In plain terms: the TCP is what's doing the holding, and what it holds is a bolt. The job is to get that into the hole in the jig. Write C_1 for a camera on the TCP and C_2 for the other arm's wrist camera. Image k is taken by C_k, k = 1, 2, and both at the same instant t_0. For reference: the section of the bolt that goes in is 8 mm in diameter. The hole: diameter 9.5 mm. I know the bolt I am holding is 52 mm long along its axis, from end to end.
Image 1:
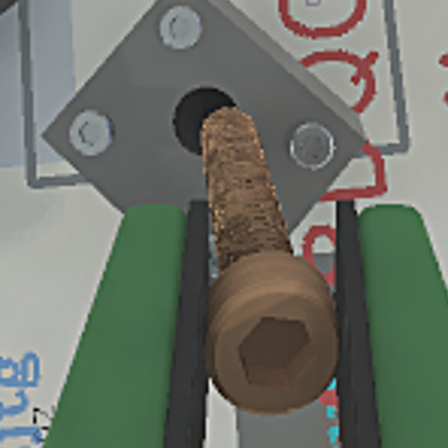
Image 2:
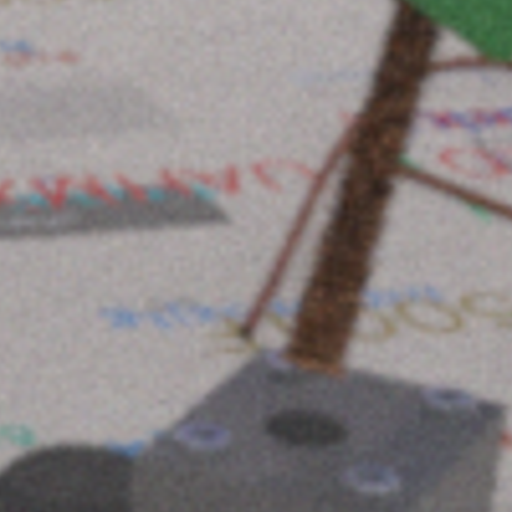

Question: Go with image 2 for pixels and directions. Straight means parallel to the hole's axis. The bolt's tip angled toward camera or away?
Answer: toward
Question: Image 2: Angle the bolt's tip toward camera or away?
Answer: away
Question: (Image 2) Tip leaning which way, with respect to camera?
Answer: Toward the camera.
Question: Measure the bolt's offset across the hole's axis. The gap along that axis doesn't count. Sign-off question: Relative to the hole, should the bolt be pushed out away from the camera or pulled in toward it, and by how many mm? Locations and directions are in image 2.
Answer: In toward the camera, 4.0 mm
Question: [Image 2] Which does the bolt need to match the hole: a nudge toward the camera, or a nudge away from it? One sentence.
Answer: It needs a nudge toward the camera.
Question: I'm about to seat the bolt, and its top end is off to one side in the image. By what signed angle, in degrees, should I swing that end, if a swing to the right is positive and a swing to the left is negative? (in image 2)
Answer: -11°
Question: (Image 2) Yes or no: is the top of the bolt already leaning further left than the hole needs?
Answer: no
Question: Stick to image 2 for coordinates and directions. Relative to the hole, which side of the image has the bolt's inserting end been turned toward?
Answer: Left
